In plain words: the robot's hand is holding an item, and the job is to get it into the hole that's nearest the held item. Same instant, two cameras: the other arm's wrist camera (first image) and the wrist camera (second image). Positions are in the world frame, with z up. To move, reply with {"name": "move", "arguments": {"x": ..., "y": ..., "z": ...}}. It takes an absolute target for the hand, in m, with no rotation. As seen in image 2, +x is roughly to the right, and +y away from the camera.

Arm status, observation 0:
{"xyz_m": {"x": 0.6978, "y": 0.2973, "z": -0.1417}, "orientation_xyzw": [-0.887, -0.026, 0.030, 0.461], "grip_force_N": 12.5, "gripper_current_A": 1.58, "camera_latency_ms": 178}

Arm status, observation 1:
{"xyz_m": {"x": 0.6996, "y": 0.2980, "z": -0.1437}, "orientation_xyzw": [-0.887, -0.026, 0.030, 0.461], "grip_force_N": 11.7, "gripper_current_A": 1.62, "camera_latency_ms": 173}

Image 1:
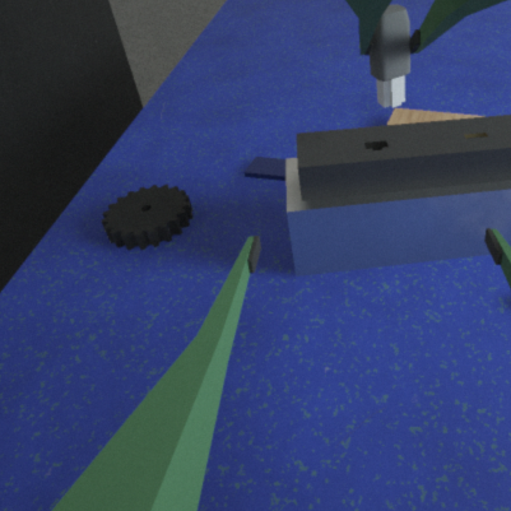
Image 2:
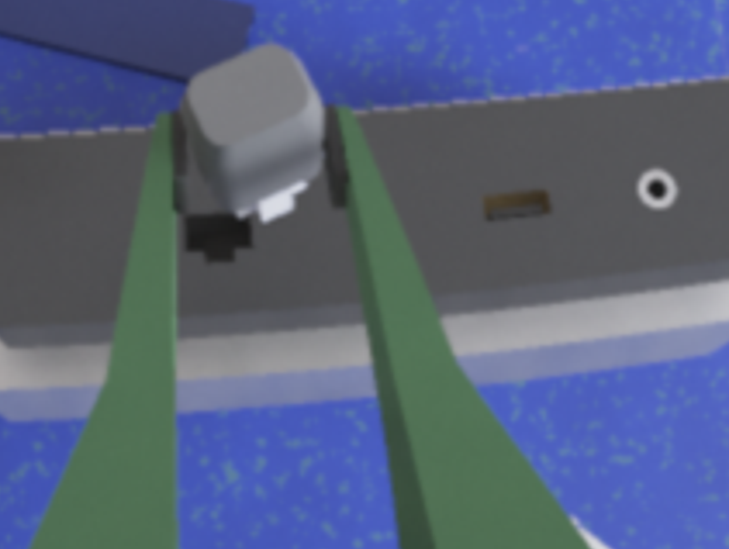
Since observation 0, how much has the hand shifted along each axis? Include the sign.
{"x": 0.0018, "y": 0.0007, "z": -0.0020}

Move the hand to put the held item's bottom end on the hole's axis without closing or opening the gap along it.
{"name": "move", "arguments": {"x": 0.6920, "y": 0.2963, "z": -0.1437}}
